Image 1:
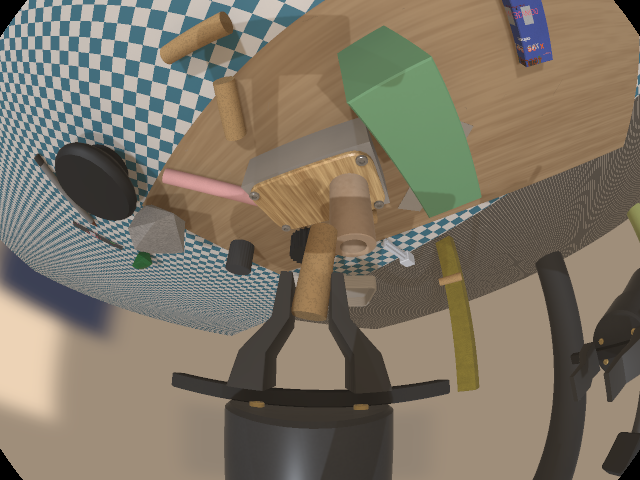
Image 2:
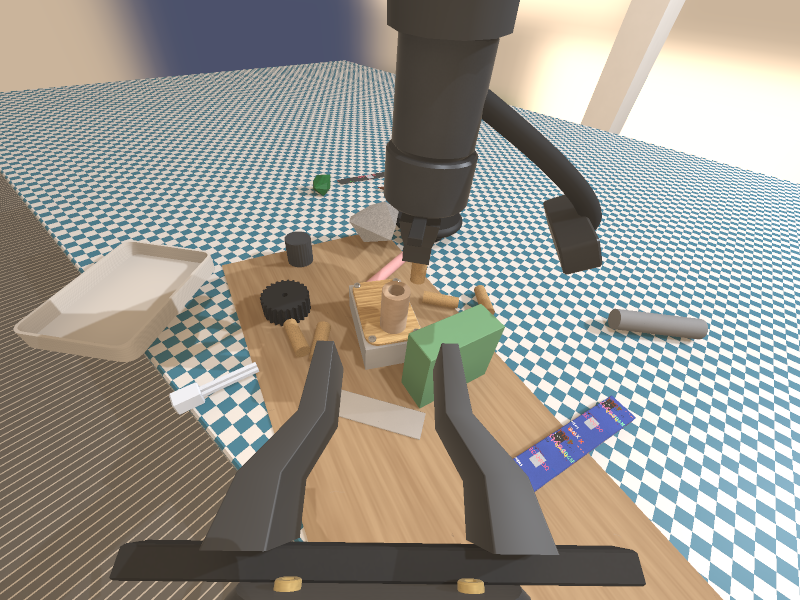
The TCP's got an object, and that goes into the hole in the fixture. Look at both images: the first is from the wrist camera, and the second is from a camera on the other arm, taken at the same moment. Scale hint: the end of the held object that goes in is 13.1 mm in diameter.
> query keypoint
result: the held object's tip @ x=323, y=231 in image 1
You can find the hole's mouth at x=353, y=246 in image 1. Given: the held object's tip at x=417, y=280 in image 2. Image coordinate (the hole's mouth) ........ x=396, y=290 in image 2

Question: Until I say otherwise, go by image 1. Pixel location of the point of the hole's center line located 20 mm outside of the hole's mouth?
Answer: x=355, y=283
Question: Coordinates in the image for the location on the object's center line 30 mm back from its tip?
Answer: x=312, y=295
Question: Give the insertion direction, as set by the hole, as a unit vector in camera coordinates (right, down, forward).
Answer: [0.01, -0.86, 0.51]
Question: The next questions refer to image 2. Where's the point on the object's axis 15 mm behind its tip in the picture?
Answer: x=419, y=264
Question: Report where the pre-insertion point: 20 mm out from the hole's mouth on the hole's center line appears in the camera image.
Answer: x=398, y=270
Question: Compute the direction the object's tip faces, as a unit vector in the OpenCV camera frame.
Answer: [-0.10, 0.82, 0.57]
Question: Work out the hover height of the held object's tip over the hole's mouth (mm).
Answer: 1.0 mm
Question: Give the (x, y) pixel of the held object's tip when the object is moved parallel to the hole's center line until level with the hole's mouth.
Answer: x=417, y=281
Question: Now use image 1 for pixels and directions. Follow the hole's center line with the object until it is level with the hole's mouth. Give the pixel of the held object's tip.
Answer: x=323, y=229
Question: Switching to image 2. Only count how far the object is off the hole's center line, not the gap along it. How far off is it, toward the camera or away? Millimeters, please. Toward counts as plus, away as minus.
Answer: -14.3 mm
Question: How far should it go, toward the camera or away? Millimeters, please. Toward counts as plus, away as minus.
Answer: +14.3 mm
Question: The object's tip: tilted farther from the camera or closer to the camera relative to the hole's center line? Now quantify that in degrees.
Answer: Closer, 8 degrees
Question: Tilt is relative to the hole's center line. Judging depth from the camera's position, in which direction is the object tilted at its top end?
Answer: Away from the camera's position
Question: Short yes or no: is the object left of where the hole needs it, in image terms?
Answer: No
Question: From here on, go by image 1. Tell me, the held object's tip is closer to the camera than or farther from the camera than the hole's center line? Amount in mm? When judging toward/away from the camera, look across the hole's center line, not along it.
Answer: Closer, 16.7 mm
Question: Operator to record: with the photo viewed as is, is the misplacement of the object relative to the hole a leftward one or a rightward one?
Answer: Leftward
